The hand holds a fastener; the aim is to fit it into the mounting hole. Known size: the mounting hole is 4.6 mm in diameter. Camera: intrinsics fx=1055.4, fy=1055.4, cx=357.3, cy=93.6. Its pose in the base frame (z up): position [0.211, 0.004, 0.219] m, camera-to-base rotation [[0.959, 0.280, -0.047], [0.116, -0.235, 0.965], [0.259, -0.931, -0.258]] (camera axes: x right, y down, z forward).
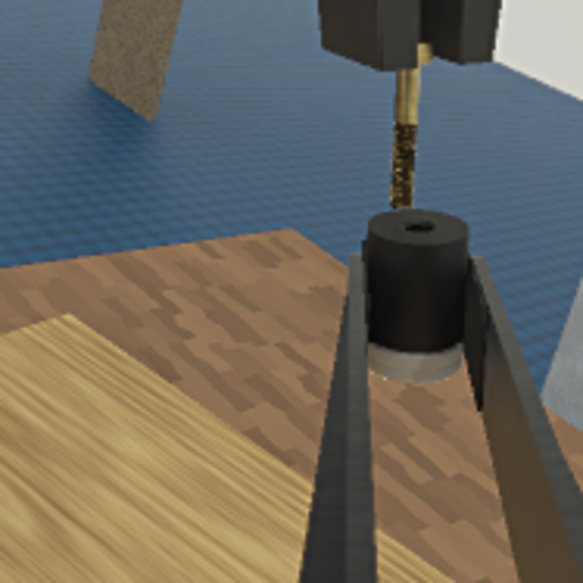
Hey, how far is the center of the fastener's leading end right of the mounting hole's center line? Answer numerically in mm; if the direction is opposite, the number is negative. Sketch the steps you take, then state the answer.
Tip at (401, 206), mounting hole at (418, 226)
Gap along the axis ≈ 1.5 mm
Pushed straight in, it lands at (400, 214)
Its miss has a component of 18.3 px left
Scale that way ≈ 6.08 px/mm
Offset = 18.3 / 6.08 = 3.0 mm
Answer: -3.0
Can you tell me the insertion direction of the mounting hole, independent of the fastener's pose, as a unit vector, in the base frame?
[0.23, -0.02, -0.97]
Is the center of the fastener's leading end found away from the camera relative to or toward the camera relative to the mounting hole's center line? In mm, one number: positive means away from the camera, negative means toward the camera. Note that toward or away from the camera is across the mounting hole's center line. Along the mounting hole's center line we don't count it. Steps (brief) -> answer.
Tip at (401, 206), mounting hole at (418, 226)
Gap along the axis ≈ 1.5 mm
Pushed straight in, it lands at (400, 214)
Its miss has a component of 10.2 px away from the camera
Scale that way ≈ 2.05 px/mm
Offset = 10.2 / 2.05 = 5.0 mm
Answer: +5.0
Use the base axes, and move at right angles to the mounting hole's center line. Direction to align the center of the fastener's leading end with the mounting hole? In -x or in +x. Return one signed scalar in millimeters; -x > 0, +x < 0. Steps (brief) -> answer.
Move right ≈ 3.0 mm, along [0.97, 0.05, 0.23]
Move away from the camera ≈ -5.0 mm, along [-0.05, 1.00, -0.03]
x: 3.0 × 0.97 + -5.0 × -0.05 = 3.2 mm
Answer: -3.2
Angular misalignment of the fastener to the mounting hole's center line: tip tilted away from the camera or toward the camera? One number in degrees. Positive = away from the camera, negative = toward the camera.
0
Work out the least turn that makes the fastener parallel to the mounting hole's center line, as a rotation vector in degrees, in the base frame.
[0, -1, 0]
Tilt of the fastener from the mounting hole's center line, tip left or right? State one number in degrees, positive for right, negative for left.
-1
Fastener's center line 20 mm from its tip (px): (407, 89)
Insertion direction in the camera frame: [-0.03, 0.97, 0.22]
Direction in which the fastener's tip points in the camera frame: [-0.04, 0.98, 0.22]
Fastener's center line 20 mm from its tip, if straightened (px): (405, 89)
